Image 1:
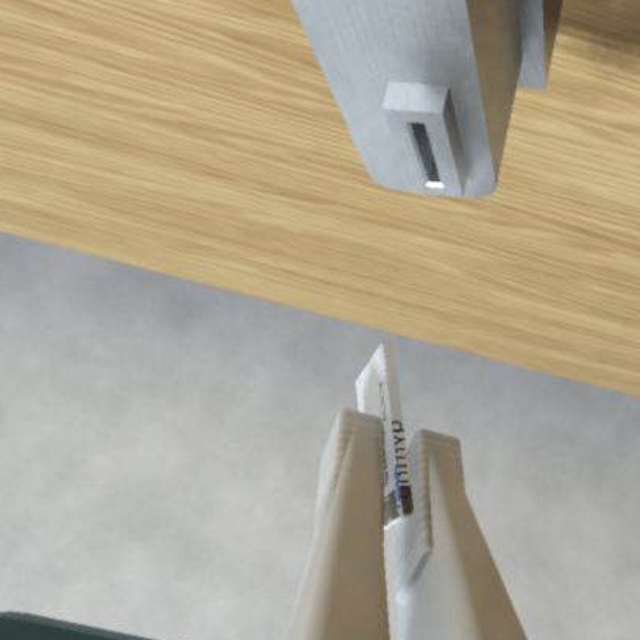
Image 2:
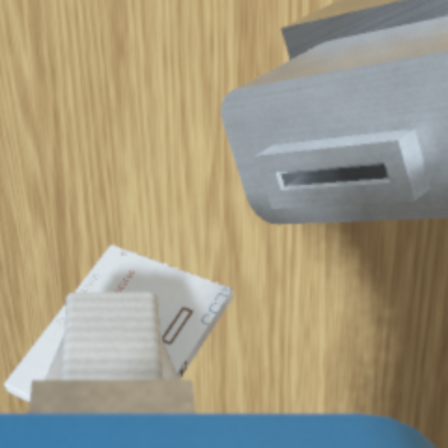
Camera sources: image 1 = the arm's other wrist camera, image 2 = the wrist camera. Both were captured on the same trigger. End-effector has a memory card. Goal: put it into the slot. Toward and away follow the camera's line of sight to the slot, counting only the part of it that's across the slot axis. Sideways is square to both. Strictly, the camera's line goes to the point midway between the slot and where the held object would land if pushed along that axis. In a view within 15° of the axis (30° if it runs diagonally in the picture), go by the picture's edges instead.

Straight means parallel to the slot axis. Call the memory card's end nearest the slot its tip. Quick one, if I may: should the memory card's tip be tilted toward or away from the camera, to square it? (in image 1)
Toward
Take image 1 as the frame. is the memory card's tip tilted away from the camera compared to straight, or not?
yes
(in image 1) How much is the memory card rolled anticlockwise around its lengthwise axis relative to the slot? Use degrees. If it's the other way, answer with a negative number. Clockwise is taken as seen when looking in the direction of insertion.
-26
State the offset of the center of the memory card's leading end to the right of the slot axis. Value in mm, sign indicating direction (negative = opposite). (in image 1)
-0.8
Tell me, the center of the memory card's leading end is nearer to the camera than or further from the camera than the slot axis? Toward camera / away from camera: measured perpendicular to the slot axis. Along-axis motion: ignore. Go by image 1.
further
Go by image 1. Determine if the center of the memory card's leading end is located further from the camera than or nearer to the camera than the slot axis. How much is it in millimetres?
2.9 mm further
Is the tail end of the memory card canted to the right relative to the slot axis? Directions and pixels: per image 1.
yes
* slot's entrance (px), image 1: (425, 156)
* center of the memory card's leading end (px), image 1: (373, 362)
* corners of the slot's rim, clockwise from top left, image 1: (409, 123), (422, 124), (440, 185), (428, 184)
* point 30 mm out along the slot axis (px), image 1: (395, 286)
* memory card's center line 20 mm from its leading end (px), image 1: (384, 460)
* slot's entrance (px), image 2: (330, 177)
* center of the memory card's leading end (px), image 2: (171, 269)
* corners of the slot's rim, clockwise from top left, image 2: (278, 174), (382, 165), (386, 179), (282, 187)
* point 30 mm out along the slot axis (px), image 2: (239, 239)
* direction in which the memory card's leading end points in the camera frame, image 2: [0.53, -0.67, 0.51]
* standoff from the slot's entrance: 45.7 mm
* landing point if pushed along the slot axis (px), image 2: (317, 170)
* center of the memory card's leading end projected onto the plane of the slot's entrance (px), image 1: (420, 162)
